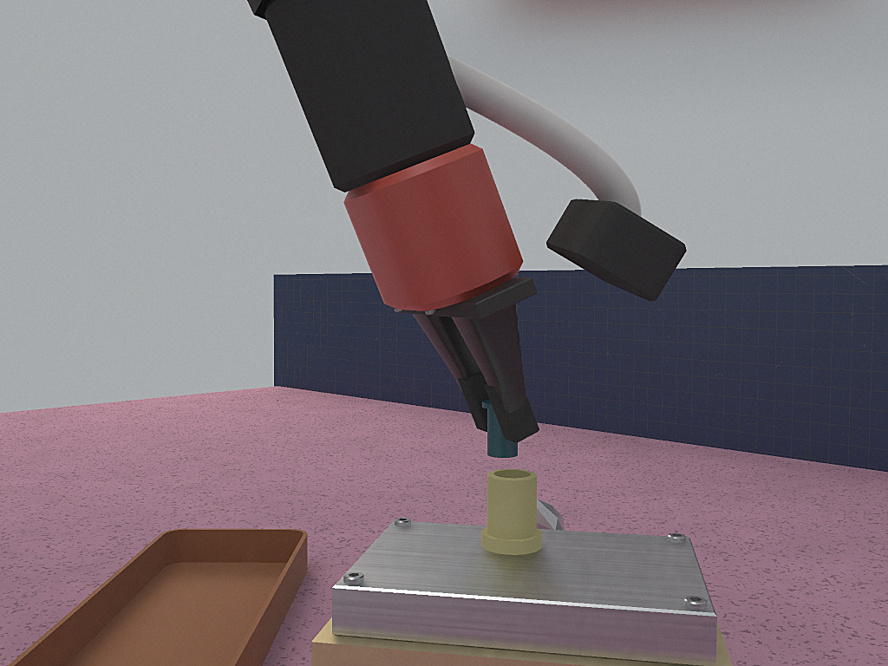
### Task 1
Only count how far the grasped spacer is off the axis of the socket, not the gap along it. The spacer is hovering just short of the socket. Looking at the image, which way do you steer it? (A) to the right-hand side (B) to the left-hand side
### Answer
A

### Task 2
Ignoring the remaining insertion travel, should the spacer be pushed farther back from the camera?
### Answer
No.
